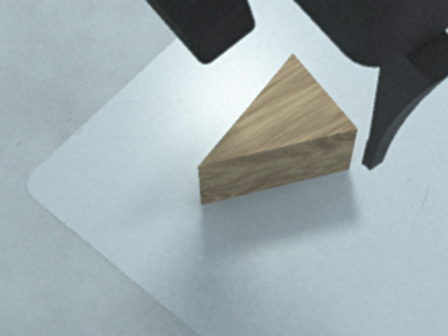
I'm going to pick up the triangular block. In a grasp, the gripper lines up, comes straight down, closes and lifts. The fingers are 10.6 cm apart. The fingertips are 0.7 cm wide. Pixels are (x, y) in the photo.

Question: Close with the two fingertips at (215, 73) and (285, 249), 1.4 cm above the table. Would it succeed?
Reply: Yes.
